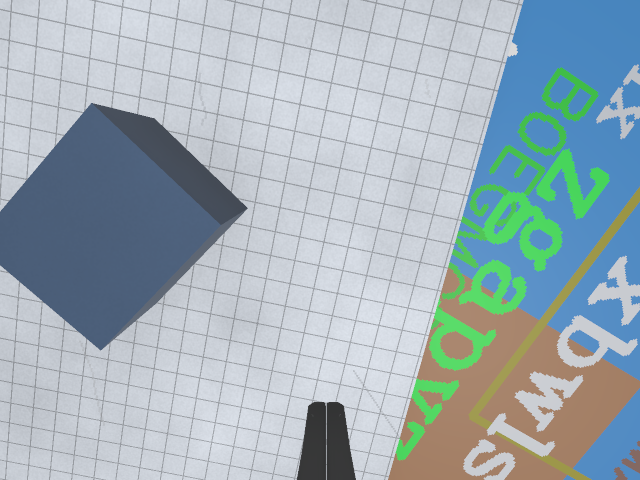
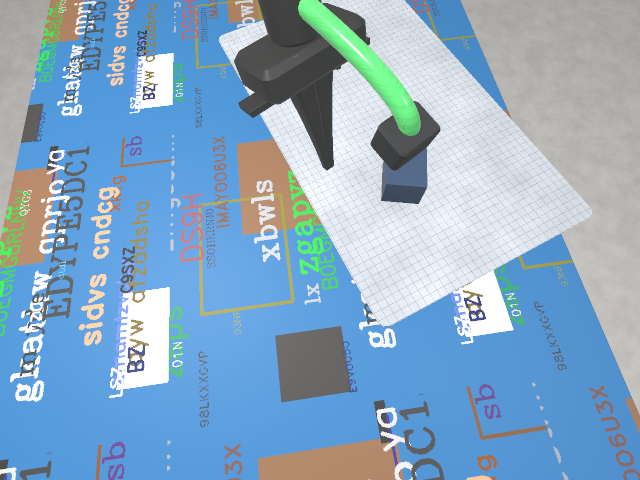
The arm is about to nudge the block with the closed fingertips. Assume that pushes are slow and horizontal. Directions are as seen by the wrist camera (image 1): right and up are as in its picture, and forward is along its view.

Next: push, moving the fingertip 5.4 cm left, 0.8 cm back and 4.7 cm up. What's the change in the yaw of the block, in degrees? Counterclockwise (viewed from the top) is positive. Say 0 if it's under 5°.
-16

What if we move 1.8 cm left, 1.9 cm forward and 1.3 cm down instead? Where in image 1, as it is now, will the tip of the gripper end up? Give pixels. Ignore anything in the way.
(273, 425)
